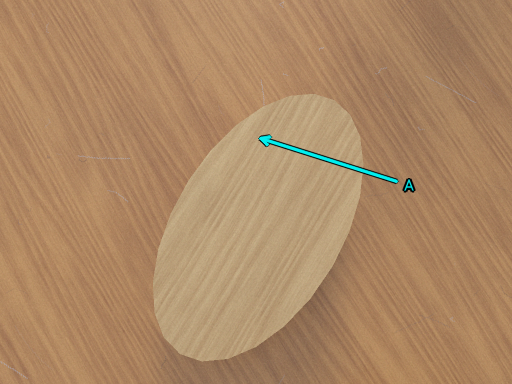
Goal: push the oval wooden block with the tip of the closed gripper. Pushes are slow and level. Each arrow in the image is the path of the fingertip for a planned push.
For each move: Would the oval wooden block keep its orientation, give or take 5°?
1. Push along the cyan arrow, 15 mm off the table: No
